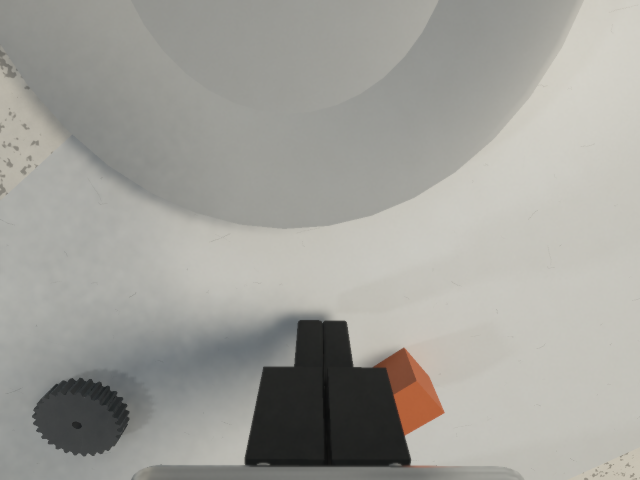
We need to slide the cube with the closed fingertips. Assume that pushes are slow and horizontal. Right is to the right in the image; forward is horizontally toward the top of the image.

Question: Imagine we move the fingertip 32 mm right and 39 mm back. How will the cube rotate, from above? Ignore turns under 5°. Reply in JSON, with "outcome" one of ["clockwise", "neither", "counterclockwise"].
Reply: {"outcome": "counterclockwise"}

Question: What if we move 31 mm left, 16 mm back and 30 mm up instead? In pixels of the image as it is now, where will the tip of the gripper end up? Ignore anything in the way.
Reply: (252, 401)

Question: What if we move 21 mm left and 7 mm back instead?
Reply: (280, 342)

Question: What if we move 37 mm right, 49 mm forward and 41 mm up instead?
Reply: (433, 278)

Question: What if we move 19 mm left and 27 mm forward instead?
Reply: (281, 281)
